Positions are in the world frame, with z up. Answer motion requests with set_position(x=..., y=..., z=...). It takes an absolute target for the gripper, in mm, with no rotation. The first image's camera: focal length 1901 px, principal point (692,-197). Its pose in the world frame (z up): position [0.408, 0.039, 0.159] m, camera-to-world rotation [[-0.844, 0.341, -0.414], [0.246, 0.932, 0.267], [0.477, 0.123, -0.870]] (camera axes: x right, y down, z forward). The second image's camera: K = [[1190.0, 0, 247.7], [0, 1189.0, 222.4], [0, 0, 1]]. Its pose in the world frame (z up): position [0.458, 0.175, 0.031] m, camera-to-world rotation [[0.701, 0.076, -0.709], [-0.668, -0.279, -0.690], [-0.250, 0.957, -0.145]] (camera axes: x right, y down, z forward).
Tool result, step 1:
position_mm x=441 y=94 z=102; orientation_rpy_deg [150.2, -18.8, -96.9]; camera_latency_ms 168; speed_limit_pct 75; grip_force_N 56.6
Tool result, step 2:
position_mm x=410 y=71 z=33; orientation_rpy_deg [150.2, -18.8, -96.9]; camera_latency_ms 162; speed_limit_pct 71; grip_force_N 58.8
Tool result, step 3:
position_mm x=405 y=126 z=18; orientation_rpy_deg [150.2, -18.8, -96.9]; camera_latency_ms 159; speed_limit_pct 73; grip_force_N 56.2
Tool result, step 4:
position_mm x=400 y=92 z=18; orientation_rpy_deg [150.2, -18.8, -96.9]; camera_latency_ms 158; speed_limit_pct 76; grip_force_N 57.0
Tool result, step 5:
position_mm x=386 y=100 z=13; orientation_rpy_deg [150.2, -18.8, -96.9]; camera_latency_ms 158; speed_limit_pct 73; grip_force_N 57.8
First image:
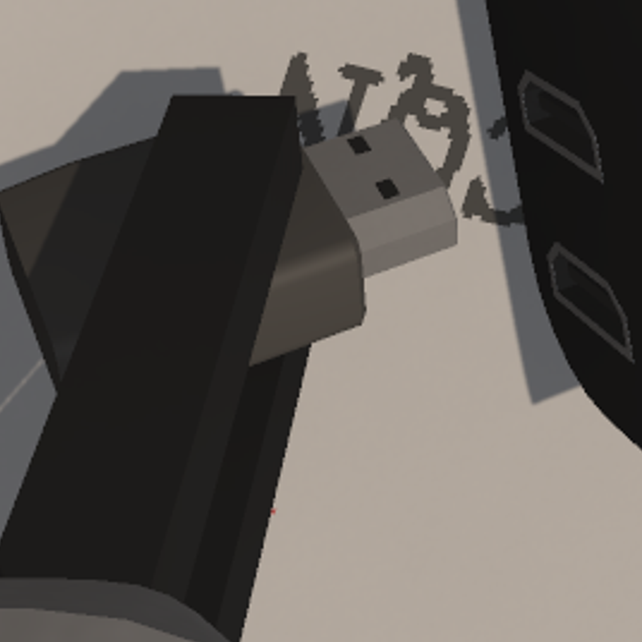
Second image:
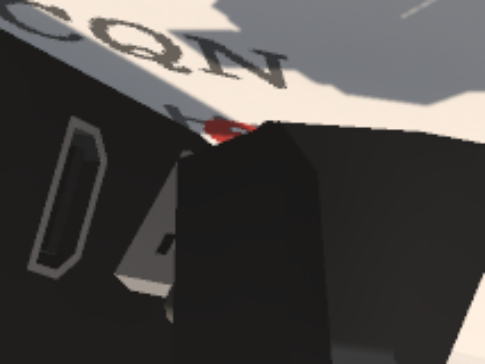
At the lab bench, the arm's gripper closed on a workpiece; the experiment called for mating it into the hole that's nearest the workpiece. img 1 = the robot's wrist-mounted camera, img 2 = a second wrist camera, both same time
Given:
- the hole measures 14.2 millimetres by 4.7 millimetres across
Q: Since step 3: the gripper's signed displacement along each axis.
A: x=-19 y=-26 z=-5
